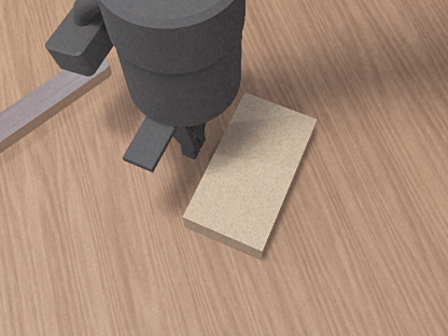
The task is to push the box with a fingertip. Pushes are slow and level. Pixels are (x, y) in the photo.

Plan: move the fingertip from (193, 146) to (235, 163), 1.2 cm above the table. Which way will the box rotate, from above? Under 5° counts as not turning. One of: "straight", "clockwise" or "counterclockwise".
straight
